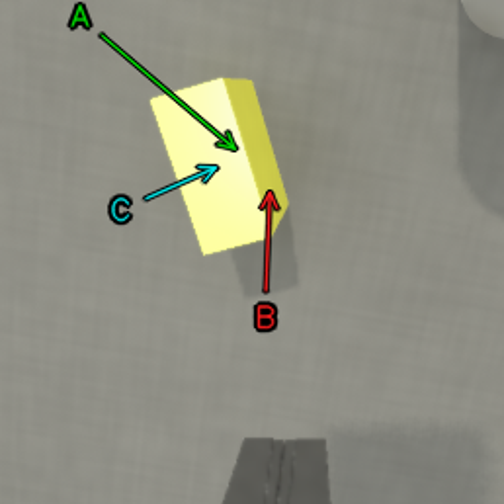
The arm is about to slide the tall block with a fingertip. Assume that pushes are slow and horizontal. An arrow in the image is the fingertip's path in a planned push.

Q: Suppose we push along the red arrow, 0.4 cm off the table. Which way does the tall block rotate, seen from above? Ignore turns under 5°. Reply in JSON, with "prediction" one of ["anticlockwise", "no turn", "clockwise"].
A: {"prediction": "anticlockwise"}
